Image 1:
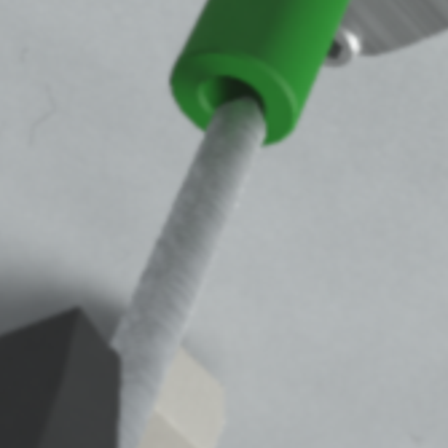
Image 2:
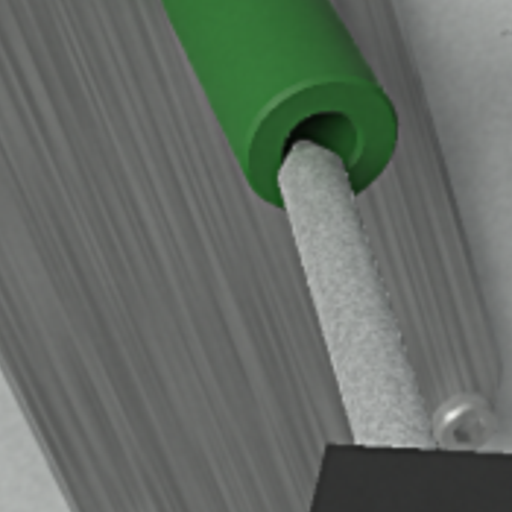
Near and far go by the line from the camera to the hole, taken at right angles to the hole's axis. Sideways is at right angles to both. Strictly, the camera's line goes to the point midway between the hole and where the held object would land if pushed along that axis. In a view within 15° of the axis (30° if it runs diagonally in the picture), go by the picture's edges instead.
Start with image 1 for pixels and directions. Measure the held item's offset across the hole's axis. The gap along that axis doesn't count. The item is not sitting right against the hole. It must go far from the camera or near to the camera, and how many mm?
Far from the camera, by 1 mm.

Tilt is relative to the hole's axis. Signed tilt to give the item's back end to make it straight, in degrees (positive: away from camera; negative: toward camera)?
+7.1°

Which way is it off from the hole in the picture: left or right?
Right

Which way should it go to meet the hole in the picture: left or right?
Left

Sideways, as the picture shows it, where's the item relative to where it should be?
Too far right
